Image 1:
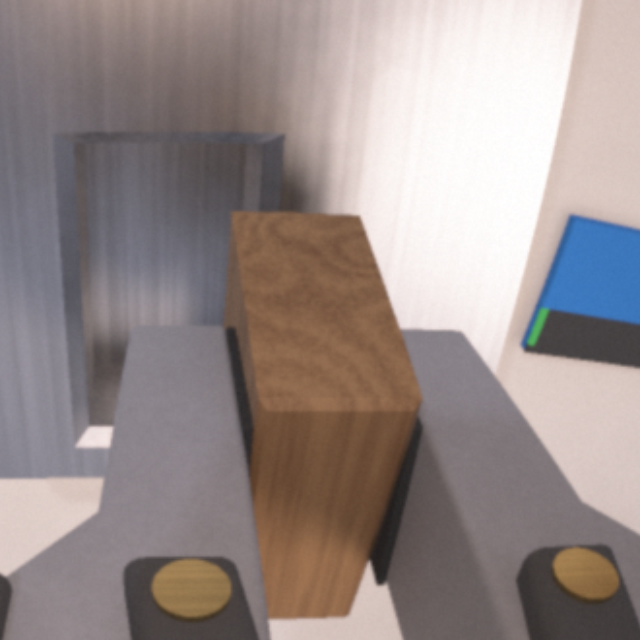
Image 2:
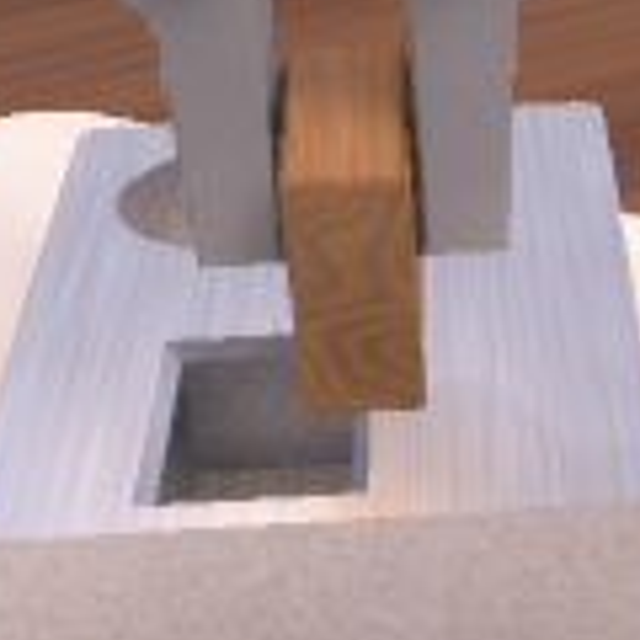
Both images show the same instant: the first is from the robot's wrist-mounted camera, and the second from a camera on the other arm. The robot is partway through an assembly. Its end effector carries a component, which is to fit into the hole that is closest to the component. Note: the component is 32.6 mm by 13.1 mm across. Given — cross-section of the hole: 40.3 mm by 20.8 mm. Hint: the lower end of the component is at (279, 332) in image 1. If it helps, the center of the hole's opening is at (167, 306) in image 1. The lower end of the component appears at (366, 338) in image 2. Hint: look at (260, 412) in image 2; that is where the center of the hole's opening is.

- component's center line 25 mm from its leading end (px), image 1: (309, 508)
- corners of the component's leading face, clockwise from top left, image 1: (237, 213), (351, 216), (312, 427), (220, 427)
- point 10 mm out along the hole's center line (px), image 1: (169, 353)
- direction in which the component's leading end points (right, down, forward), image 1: [-0.01, -0.75, 0.66]
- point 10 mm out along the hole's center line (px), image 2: (250, 329)
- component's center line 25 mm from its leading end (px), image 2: (346, 133)
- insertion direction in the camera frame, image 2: [0.03, 0.87, 0.49]
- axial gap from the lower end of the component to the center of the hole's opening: 7.6 mm
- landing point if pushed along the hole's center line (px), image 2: (372, 401)
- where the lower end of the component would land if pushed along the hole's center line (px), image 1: (271, 297)
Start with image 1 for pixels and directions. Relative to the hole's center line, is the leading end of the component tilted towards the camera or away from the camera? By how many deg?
towards, 7 degrees
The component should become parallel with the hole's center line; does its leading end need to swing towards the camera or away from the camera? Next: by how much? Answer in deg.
away, 7 degrees
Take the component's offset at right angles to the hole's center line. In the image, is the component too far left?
No
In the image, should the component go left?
Yes
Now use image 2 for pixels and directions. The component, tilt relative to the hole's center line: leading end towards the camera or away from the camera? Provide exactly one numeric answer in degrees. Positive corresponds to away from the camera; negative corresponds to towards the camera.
7
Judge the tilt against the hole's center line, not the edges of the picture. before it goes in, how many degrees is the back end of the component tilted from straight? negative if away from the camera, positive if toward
+7°
